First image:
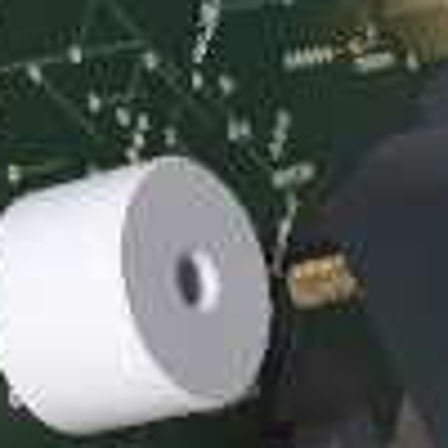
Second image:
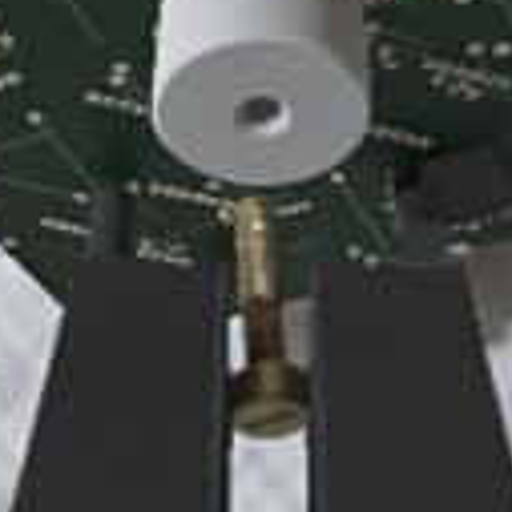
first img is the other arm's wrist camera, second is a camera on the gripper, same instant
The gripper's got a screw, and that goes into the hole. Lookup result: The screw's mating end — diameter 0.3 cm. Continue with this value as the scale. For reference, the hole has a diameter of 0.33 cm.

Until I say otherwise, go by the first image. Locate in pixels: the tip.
[298, 287]

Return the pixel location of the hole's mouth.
[197, 280]

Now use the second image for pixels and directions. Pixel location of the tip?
[253, 209]

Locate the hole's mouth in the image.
[261, 116]

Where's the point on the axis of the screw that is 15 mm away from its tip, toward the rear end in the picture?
[267, 378]

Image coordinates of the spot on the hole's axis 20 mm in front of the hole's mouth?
[260, 326]

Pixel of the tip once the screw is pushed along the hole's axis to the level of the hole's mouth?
[254, 133]

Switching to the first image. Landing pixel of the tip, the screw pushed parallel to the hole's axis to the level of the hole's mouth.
[205, 308]

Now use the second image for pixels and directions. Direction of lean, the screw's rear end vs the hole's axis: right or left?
right

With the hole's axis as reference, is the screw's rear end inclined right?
yes

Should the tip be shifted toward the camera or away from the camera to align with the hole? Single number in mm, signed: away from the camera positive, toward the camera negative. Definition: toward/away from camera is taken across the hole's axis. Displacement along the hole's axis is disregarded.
-2.0

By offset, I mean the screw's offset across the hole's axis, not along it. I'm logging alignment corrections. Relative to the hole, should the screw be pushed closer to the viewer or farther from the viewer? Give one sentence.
It should be pushed closer to the viewer.

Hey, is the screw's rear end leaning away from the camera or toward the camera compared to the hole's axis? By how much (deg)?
0°

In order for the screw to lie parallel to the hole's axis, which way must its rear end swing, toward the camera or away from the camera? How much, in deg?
0°
